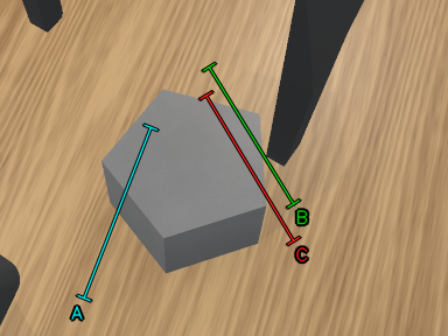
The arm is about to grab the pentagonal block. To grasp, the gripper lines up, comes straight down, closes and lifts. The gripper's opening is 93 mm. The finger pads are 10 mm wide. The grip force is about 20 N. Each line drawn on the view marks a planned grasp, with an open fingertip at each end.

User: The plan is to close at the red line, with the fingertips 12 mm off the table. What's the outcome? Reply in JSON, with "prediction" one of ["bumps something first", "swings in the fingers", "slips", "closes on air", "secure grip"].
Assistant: {"prediction": "slips"}
